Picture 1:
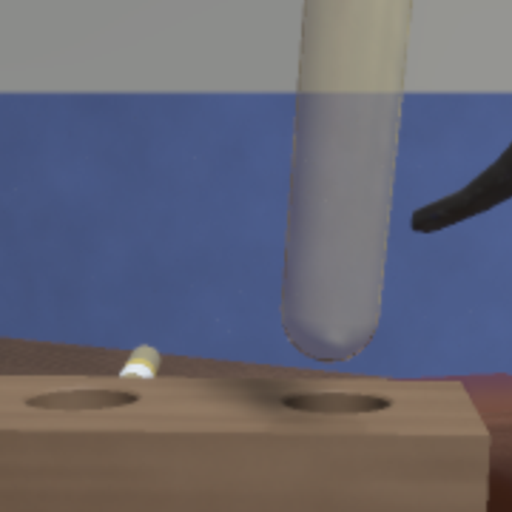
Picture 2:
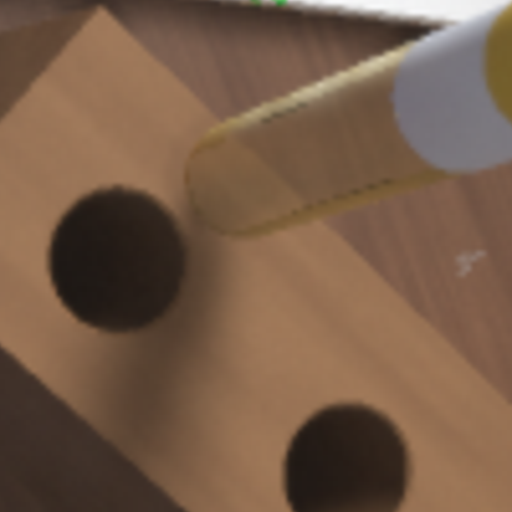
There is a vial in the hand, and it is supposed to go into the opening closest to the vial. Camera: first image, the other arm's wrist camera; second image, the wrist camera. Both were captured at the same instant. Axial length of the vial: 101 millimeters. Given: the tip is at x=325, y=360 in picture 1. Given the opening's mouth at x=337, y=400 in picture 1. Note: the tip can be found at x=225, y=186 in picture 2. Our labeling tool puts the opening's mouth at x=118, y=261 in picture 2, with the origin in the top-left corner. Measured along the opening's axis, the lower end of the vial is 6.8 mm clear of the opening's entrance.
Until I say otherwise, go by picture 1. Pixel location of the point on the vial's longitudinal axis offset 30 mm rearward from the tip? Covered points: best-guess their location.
x=351, y=72
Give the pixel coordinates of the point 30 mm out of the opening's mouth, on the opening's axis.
x=339, y=142
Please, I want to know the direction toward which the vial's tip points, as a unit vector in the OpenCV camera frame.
[-0.11, 0.94, 0.33]
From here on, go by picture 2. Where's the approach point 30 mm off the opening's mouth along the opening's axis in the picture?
x=245, y=256
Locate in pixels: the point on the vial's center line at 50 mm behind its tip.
x=456, y=101
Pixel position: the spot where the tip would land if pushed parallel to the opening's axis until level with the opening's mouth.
x=197, y=188
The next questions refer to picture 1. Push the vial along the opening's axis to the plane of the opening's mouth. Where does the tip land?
x=325, y=420
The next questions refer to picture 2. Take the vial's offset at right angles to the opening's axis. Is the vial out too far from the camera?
Yes
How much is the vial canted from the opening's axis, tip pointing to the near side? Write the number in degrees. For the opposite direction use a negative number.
-1
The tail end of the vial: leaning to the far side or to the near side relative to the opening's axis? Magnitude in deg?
near side, 1°
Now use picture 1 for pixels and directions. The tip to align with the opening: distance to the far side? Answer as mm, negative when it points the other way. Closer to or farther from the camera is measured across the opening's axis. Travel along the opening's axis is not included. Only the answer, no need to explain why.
10.1
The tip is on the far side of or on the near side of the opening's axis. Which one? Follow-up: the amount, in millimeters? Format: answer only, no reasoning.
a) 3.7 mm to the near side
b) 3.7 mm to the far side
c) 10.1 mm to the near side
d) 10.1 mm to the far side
c
